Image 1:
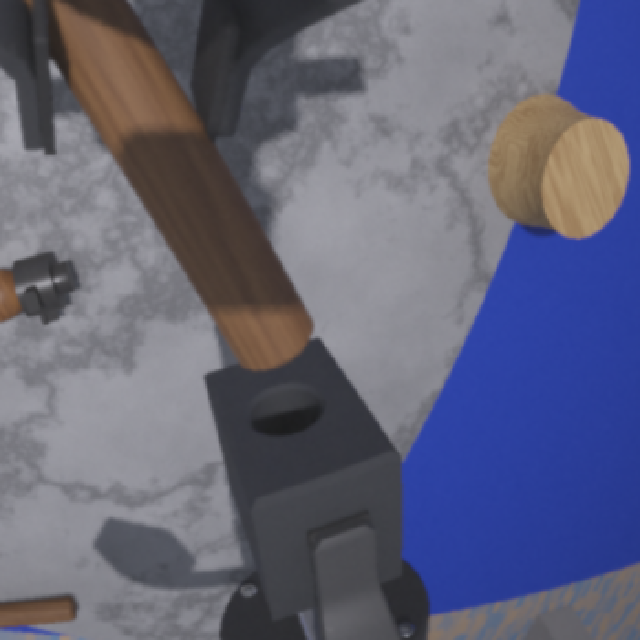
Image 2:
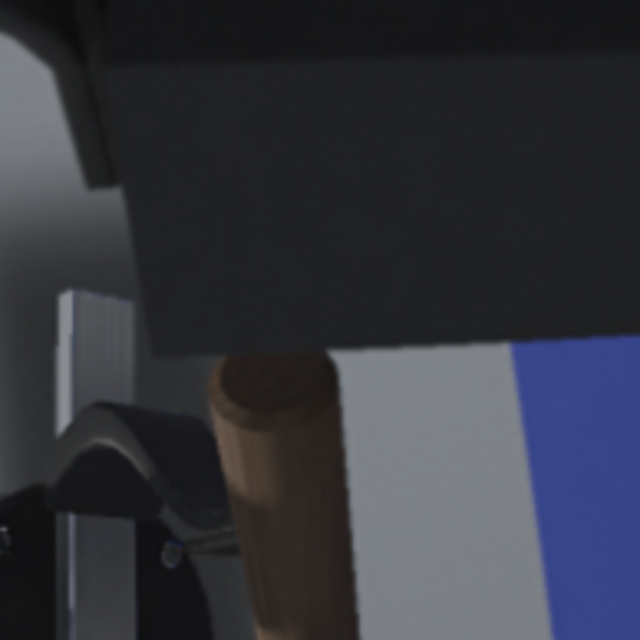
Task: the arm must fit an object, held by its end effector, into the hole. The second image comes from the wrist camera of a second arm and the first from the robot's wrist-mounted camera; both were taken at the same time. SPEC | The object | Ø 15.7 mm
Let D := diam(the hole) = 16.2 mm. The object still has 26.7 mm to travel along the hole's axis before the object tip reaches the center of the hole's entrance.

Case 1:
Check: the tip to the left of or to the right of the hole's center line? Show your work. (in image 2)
Tip at (272, 373), hole at (409, 228)
Gap along the axis ≈ 26.7 mm
Pushed straight in, it lands at (271, 248)
Its miss has a component of 136.6 px to the left
Scale that way ≈ 9.96 px/mm
Offset = 136.6 / 9.96 = 13.7 mm
=> left
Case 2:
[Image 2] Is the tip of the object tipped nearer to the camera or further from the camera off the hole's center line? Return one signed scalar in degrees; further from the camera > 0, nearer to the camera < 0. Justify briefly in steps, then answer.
Tip at (272, 373)
50 mm back along its center line: (304, 600)
If it were straight, that would be at (274, 523)
The difference has a component of 78.3 px nearer to the camera
At about 6.2 px/mm, that's 78.3 / 6.2 = 12.6 mm
Its rear end leans asin(12.6 / 50) = 15° that way, so its tip points further from the camera
=> 15
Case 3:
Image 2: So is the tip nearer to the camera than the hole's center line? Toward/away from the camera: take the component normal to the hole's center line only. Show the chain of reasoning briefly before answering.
Image 2: tip at (272, 373), hole at (409, 228)
Image 1: tip at (278, 346), hole at (285, 408)
Let g be the gap along the axis, d the offset away from image 2's camera, and s the offset to the right in image 2
s ≈ -13.7 mm
In image 2 it looks 19.3 mm out along the axis: 0.57 g - 0.82 d - 0.08 s = 19.3
In image 1 it looks 11.7 mm out along the axis: 0.77 g + 0.2 d + 0.6 s = 11.7
Solving: g = 26.8 mm, d = -3.6 mm
=> yes
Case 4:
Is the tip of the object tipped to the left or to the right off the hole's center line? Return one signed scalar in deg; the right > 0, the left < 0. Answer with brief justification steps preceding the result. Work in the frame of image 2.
Tip at (272, 373)
50 mm back along its center line: (304, 600)
If it were straight, that would be at (274, 523)
The difference has a component of 37.2 px to the right
At about 6.65 px/mm, that's 37.2 / 6.65 = 5.6 mm
Its rear end leans asin(5.6 / 50) = 6° that way, so its tip points to the left
=> -6
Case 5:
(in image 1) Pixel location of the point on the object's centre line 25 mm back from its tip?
(217, 239)
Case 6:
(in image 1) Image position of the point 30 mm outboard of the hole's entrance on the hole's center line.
(264, 295)
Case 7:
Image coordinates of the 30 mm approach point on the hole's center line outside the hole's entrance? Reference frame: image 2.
(387, 368)
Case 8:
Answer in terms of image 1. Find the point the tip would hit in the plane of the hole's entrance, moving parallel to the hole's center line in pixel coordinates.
(296, 449)
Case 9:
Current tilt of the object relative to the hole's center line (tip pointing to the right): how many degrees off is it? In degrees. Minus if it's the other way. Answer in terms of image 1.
16
